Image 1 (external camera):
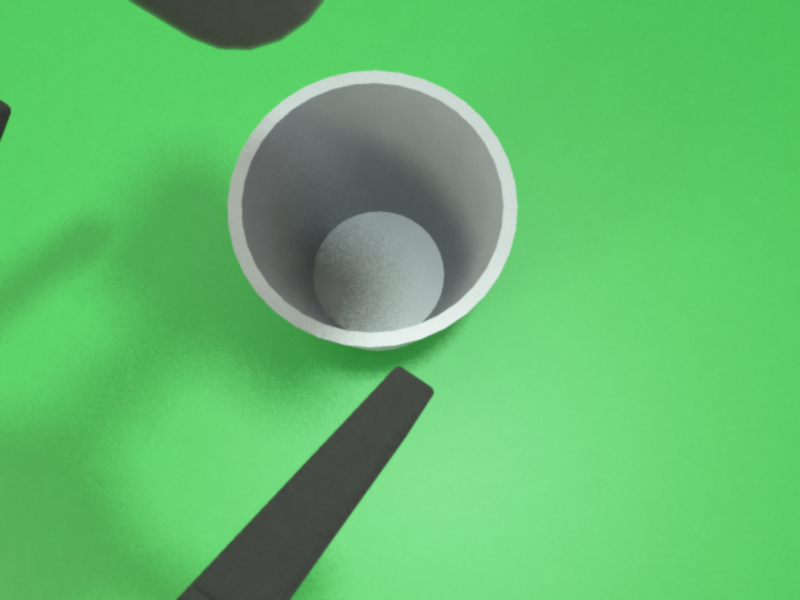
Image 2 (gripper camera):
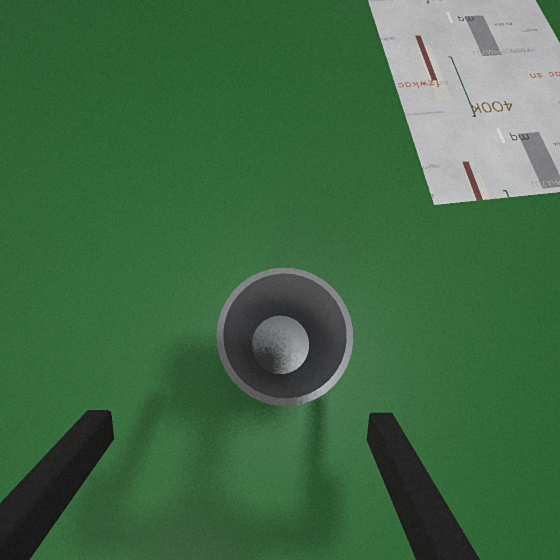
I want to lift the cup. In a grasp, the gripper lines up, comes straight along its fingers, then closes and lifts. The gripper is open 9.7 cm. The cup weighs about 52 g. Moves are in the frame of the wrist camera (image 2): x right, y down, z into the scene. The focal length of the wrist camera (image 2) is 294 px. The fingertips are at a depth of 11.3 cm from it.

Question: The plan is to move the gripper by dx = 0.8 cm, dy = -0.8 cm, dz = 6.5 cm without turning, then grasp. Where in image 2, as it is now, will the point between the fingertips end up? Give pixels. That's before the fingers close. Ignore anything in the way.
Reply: (269, 358)

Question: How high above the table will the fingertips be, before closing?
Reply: 5.0 cm

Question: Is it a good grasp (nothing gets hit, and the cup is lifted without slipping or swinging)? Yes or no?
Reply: Yes

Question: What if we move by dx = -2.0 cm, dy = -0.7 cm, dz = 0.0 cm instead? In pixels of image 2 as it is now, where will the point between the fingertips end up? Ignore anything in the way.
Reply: (190, 407)

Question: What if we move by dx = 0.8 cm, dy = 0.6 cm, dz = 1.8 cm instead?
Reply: (264, 420)

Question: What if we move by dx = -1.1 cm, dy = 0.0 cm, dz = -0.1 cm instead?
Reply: (211, 427)

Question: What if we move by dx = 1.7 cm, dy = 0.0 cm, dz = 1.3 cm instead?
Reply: (286, 410)
